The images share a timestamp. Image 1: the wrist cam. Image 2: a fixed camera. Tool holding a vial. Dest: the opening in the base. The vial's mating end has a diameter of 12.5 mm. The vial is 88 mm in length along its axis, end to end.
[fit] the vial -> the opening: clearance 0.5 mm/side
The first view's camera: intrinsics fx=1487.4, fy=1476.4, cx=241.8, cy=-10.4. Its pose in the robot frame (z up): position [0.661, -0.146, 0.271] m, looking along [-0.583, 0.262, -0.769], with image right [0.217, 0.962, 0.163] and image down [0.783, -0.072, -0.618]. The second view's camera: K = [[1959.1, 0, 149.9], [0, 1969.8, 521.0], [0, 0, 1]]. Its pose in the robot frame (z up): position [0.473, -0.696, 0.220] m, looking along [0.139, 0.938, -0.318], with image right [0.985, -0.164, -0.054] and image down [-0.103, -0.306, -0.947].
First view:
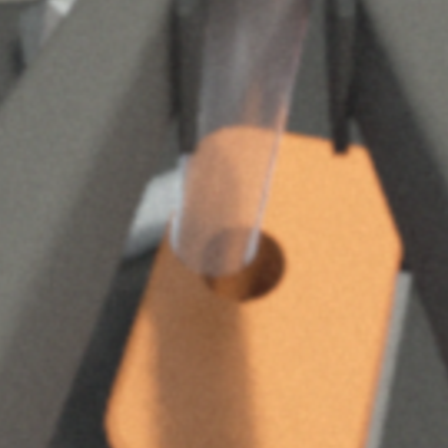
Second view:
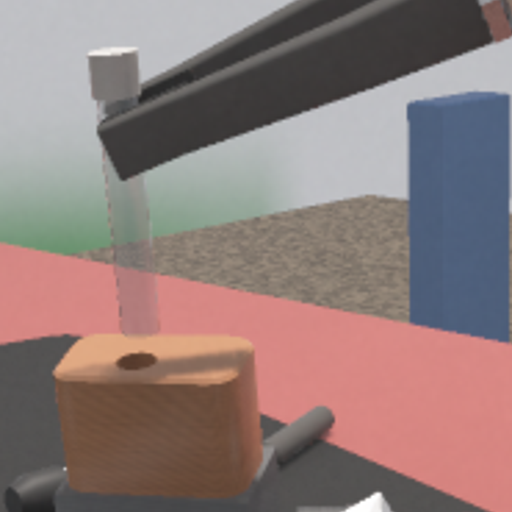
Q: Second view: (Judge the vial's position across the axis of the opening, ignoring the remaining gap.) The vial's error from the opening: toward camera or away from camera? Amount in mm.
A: Toward camera, 5 mm.

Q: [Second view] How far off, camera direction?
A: 5 mm too close to the camera.

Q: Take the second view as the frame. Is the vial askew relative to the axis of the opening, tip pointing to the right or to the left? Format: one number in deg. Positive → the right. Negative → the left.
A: -0.6

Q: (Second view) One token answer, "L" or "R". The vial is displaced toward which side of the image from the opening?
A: R

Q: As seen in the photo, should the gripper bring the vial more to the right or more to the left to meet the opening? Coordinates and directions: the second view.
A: It should bring it more to the left.

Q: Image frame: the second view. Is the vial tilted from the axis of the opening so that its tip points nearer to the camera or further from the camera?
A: Nearer
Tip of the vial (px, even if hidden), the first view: [212, 242]
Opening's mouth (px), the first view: [242, 263]
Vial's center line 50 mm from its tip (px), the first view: [252, 26]
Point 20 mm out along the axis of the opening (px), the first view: [242, 191]
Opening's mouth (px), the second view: [136, 361]
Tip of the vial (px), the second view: [141, 333]
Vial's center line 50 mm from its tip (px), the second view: [125, 175]
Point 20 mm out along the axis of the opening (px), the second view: [129, 303]
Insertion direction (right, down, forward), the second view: [0.10, 0.88, 0.47]
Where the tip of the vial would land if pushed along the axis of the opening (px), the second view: [145, 365]
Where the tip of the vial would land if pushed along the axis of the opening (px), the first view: [214, 281]

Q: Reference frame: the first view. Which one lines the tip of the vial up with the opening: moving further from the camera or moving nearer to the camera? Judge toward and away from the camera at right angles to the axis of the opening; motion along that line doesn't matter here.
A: Further

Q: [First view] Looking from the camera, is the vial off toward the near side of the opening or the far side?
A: Near side
